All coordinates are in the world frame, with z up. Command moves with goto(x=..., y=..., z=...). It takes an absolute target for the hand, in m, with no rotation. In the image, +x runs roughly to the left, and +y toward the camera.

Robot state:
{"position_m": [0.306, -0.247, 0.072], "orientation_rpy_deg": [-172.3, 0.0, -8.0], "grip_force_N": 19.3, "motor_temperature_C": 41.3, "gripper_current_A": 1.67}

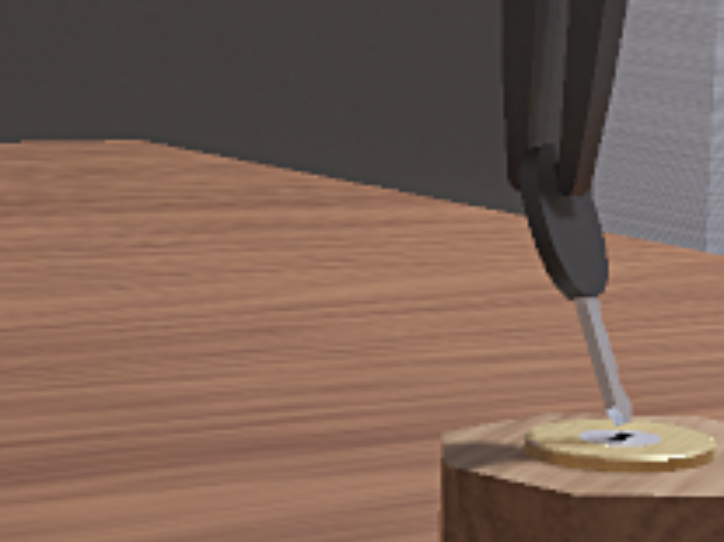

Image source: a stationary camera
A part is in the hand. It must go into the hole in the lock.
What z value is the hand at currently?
0.072 m
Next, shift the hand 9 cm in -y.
goto(x=0.306, y=-0.337, z=0.072)
